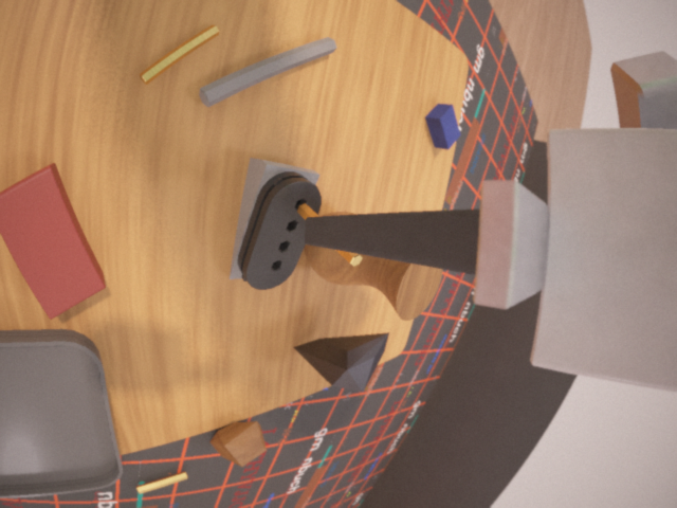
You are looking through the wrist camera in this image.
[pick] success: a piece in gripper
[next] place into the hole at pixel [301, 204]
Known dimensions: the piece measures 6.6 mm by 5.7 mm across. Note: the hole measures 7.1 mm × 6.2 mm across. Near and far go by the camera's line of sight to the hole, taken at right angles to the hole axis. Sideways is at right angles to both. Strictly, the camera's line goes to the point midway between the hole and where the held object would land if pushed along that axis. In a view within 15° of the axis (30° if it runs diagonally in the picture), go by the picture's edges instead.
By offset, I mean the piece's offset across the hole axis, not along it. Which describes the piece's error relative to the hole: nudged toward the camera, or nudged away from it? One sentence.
It's nudged toward the camera.
